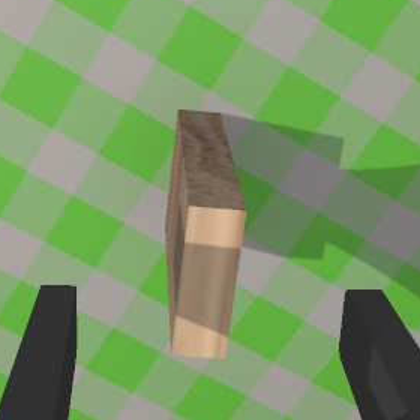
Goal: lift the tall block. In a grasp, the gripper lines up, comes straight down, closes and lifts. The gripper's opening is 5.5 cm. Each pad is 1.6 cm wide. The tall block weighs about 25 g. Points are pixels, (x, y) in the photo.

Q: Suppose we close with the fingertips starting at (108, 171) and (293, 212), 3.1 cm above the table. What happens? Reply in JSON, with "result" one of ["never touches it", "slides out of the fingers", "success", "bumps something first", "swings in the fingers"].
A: {"result": "success"}
